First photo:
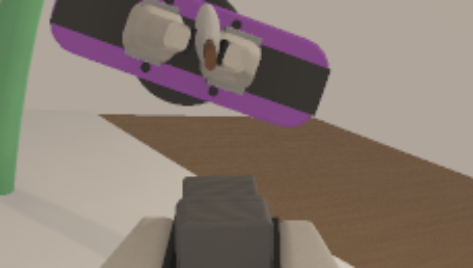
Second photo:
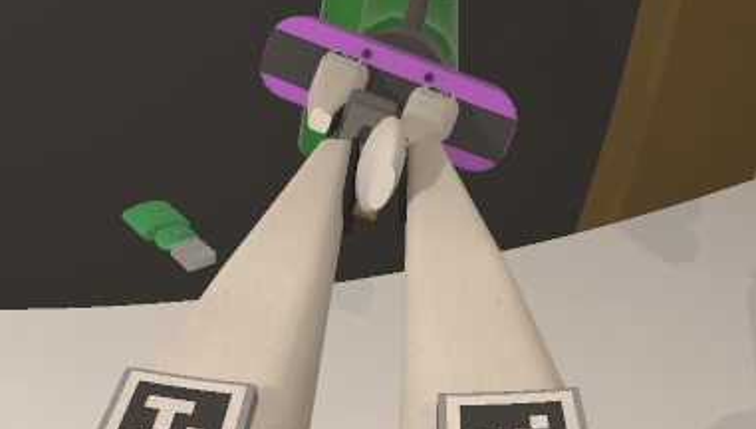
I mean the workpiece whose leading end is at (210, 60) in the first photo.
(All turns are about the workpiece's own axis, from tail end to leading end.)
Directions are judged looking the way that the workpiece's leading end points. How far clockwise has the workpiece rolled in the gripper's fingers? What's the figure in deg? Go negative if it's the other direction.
20
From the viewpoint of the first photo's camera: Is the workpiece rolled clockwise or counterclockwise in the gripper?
Counterclockwise
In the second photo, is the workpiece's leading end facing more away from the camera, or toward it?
Away
